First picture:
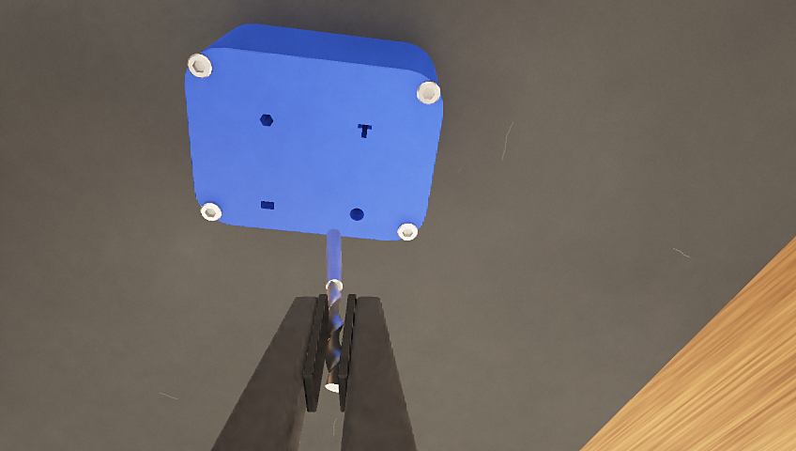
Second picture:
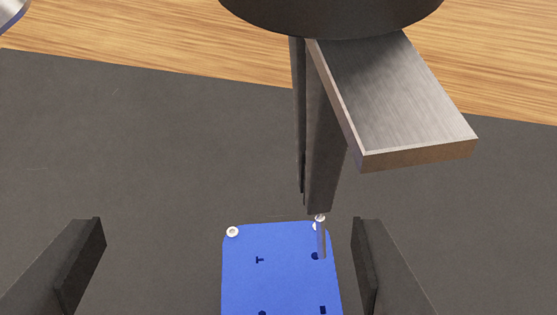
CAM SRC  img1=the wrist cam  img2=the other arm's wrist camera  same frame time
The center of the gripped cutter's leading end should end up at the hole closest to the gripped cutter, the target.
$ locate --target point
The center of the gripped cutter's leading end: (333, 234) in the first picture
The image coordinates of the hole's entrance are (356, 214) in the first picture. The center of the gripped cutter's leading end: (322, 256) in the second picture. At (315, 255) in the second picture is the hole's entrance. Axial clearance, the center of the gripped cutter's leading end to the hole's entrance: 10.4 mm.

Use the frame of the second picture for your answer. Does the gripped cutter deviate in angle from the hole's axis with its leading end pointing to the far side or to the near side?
Near side
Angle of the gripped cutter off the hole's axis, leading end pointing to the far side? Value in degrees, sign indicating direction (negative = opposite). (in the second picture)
-5.3
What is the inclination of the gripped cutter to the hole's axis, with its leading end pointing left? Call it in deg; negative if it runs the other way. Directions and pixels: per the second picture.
-5.2
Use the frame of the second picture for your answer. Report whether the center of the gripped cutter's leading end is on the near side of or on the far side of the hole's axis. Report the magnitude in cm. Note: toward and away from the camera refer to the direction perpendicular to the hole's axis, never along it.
Near side, 0.60 cm
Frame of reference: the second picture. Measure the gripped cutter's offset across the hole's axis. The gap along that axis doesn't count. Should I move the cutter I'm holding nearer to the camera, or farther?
I should move it farther.
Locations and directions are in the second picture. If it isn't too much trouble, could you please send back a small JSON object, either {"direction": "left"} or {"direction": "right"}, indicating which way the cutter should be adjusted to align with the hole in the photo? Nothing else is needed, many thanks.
{"direction": "left"}
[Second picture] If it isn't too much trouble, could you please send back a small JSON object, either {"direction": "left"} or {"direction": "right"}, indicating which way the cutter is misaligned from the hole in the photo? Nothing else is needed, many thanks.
{"direction": "right"}
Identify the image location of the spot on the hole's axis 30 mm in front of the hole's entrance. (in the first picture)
(349, 266)
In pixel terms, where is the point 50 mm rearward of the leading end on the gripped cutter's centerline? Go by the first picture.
(335, 336)
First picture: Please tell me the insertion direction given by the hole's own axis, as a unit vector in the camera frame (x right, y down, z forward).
[0.00, -0.51, 0.86]
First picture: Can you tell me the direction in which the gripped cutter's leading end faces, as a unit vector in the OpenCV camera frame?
[-0.12, -0.46, 0.88]
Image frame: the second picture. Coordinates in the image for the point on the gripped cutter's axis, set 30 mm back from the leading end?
(319, 216)
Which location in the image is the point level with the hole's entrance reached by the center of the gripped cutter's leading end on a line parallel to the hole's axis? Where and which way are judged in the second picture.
(321, 266)
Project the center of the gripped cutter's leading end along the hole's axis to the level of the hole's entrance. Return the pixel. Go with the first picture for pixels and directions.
(337, 217)
